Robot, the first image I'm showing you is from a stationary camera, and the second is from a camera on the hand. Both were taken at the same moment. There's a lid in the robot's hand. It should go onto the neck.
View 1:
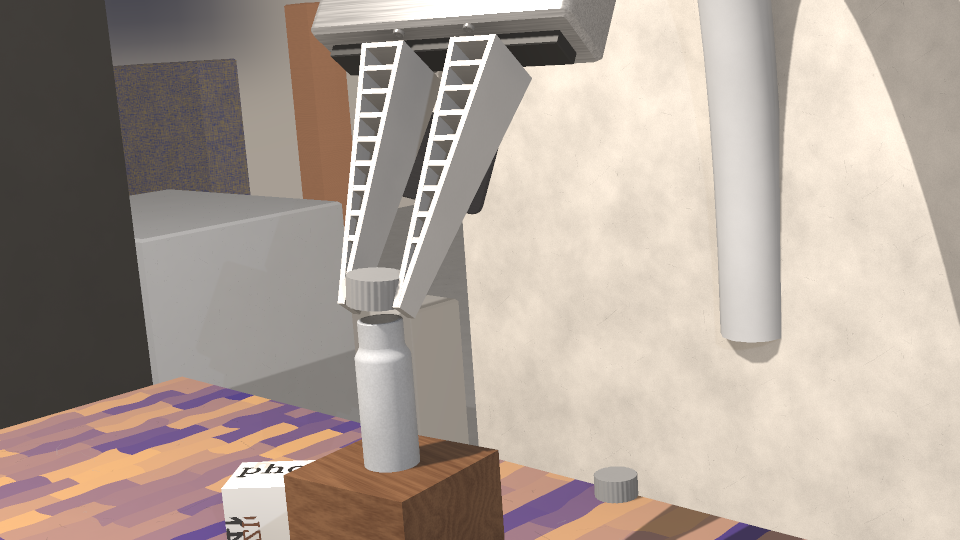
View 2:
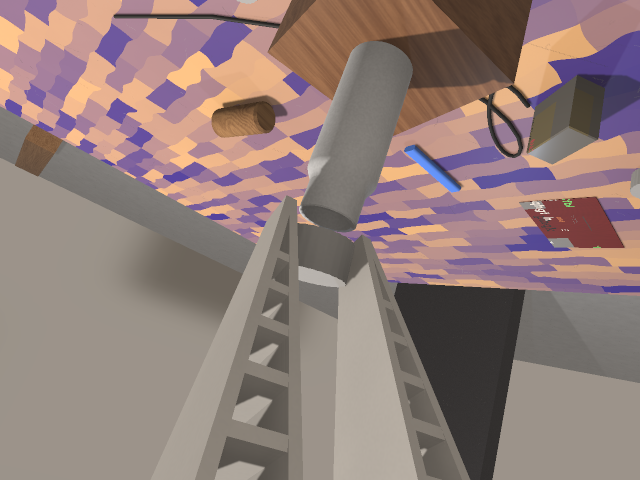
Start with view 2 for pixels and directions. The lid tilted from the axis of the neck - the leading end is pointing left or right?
Left

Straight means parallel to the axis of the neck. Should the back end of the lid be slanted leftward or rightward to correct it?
It should be slanted leftward.

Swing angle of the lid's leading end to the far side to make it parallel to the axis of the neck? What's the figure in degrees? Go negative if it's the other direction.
2
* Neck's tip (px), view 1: (379, 319)
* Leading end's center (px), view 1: (375, 303)
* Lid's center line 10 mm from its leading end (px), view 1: (375, 278)
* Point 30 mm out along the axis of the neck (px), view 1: (373, 242)
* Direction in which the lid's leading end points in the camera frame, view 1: [-0.01, 0.97, 0.24]
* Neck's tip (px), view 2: (326, 219)
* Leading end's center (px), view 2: (316, 237)
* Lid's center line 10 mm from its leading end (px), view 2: (308, 270)
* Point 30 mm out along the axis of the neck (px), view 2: (292, 316)
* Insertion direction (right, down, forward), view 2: [0.32, -0.89, 0.31]
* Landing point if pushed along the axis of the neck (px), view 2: (323, 218)
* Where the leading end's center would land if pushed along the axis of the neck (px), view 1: (377, 319)

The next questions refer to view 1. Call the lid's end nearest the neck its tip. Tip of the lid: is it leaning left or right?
Left.

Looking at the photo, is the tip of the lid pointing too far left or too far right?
It's pointing too far left.

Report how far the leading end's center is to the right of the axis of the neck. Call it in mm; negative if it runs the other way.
-1.0

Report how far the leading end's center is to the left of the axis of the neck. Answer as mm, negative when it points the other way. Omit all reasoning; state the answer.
1.0
